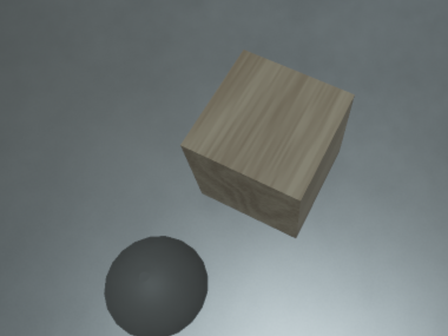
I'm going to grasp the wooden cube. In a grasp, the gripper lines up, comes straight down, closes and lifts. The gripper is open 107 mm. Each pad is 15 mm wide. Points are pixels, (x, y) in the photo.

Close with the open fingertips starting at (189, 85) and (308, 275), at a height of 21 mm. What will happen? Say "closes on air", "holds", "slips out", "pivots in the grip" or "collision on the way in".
holds
